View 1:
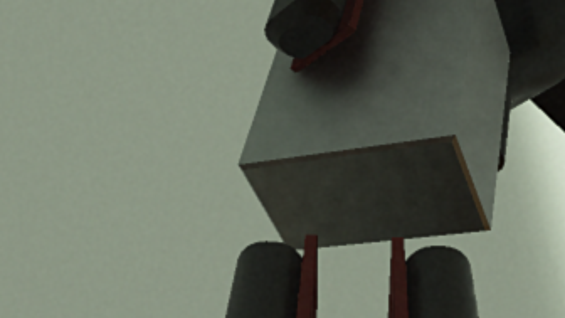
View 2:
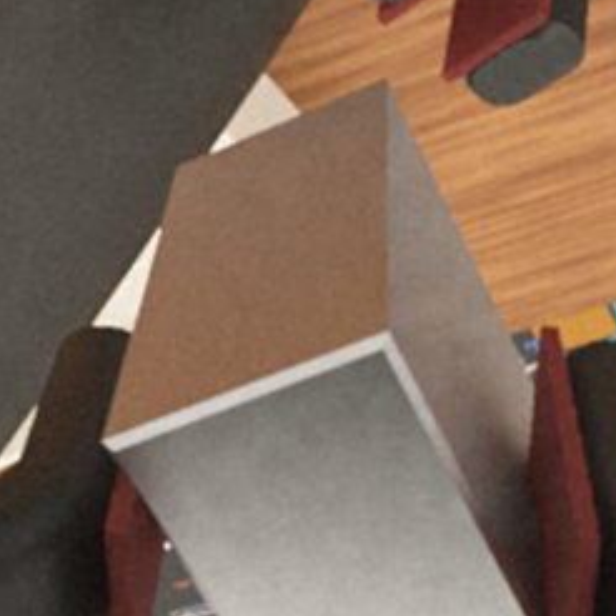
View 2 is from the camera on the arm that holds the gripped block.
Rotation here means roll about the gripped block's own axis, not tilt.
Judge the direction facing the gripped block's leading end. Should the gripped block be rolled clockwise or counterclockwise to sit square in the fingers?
Counterclockwise

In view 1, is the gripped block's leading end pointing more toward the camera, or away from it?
Toward

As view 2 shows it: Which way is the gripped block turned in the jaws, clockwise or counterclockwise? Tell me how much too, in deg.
26.0° counterclockwise
